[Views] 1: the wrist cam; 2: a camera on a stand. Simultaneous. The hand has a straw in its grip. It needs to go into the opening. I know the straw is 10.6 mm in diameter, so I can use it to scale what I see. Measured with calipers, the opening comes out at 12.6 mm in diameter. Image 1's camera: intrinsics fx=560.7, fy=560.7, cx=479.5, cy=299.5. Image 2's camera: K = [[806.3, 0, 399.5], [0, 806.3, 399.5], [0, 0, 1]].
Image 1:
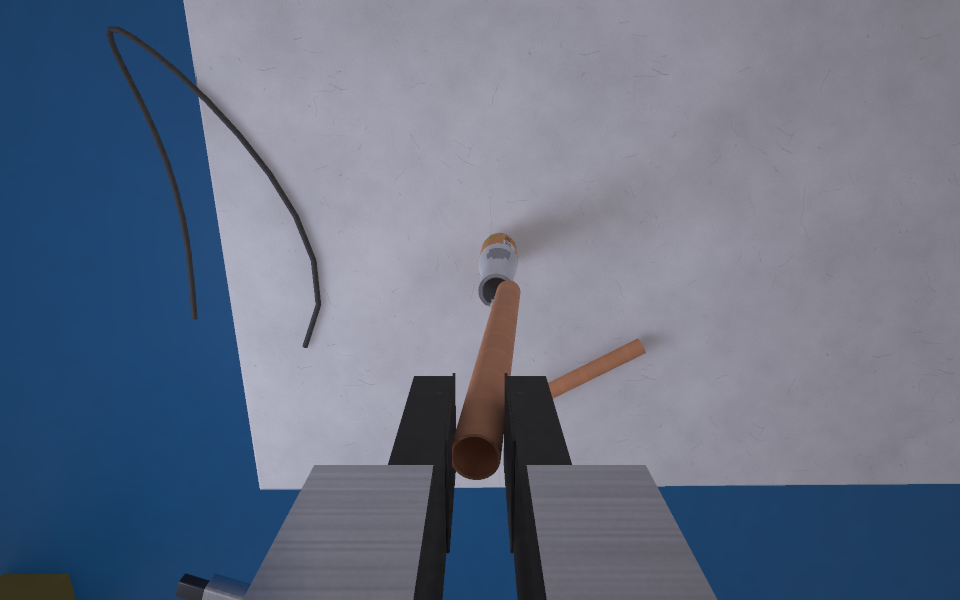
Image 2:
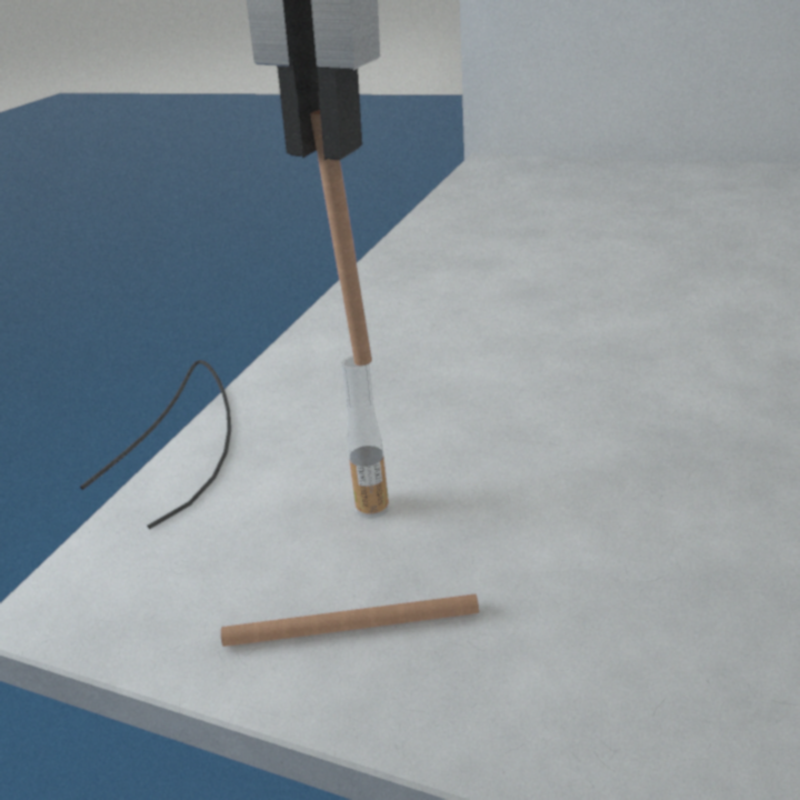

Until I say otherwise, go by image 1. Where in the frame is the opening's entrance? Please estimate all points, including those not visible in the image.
(496, 291)
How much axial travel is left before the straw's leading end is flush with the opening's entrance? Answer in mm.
1 mm
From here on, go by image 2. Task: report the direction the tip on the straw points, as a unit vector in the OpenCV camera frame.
[0.13, 0.85, 0.51]
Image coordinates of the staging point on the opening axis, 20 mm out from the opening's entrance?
(351, 331)
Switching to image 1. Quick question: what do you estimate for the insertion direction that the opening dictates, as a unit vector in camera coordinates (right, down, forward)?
[0.04, -0.26, 0.97]
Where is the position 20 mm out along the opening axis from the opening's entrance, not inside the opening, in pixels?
(495, 302)
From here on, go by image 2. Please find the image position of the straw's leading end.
(363, 361)
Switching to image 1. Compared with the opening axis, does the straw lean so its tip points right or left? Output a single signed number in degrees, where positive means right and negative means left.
+3
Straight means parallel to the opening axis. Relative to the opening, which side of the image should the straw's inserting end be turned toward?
Left
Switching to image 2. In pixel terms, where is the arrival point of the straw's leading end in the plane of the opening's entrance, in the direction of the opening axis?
(363, 363)
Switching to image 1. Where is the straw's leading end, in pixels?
(508, 292)
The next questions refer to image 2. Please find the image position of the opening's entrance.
(355, 361)
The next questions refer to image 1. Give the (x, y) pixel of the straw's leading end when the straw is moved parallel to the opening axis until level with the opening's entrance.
(508, 291)
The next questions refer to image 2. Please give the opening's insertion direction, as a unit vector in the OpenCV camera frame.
[0.07, 0.84, 0.53]
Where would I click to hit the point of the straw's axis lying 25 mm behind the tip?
(356, 322)
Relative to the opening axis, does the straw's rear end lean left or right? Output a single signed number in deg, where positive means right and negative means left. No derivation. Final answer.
-3
